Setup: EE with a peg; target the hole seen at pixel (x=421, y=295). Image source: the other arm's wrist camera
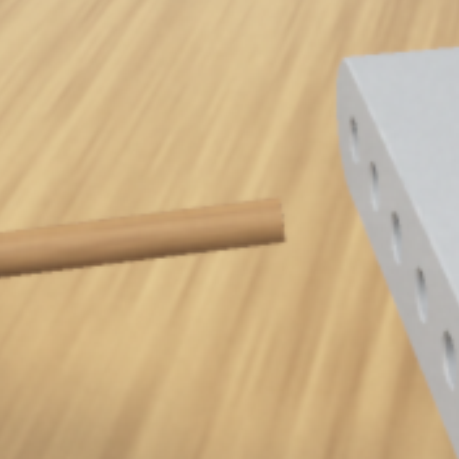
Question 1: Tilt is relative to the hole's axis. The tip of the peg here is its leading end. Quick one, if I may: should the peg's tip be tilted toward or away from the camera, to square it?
Away
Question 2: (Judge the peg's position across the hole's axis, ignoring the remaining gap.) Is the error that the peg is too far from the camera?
Yes
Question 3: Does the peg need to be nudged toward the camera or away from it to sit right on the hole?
Toward it
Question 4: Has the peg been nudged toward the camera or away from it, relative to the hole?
Away from it
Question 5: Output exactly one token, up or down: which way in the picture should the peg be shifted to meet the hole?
down
